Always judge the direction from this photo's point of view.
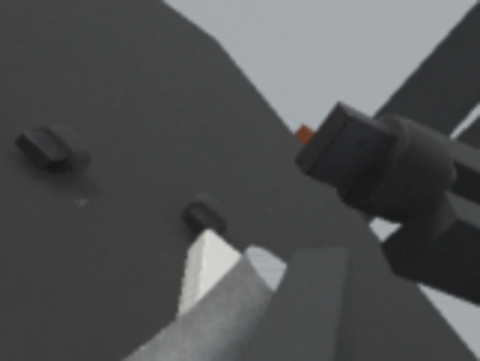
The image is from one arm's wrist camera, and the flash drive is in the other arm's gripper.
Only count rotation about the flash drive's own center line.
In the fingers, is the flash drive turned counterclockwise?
yes
